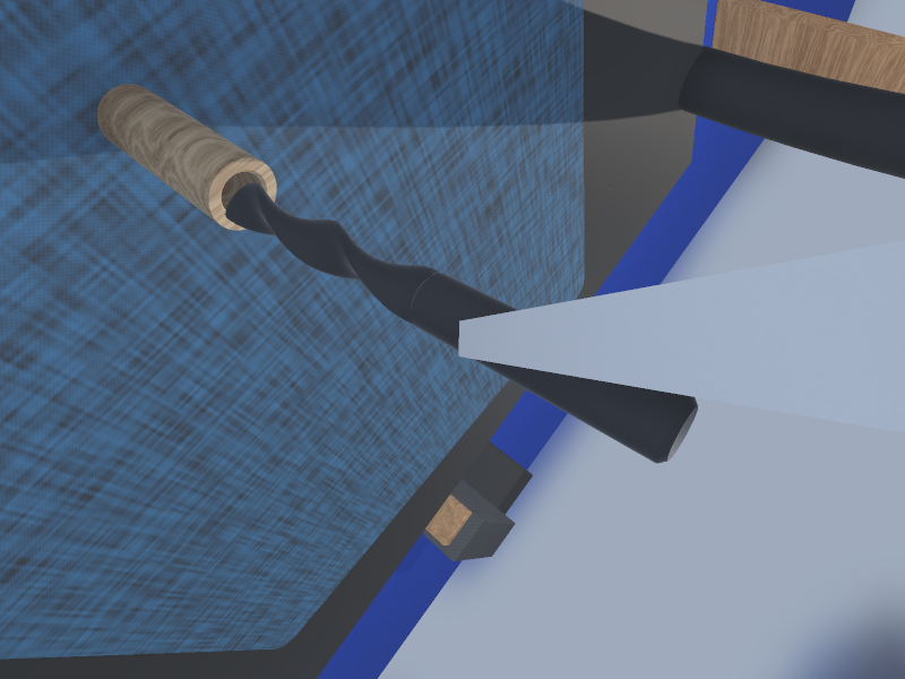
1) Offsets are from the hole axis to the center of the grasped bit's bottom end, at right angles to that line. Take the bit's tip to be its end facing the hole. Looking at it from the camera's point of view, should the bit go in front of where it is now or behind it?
behind
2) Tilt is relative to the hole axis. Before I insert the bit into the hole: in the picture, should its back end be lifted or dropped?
Dropped
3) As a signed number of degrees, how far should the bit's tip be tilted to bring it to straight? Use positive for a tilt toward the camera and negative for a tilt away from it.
+4°
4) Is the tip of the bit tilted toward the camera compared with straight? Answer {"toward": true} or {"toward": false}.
{"toward": false}
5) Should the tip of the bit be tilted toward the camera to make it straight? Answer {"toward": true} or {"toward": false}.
{"toward": true}
